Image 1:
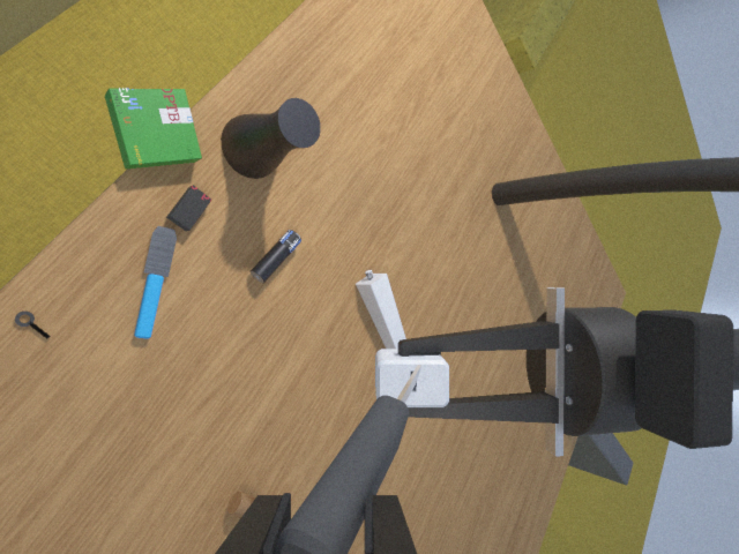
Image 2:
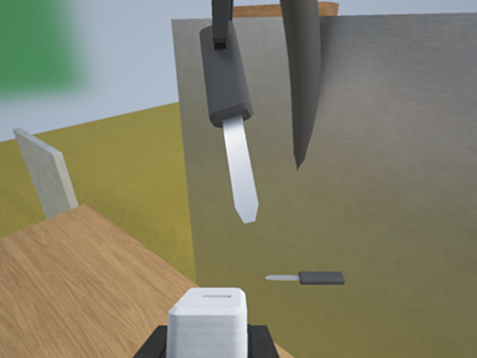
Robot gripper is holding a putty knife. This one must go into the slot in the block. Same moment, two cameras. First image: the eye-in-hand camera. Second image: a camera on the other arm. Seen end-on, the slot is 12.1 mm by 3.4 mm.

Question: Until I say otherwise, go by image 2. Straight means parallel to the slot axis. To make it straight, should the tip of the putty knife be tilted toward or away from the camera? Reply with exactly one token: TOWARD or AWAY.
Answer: AWAY
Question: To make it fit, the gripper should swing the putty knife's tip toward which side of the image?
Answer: Left
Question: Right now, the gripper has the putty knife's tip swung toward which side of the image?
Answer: Right
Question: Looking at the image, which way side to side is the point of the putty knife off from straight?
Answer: Right
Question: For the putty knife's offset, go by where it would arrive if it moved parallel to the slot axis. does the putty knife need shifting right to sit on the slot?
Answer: no
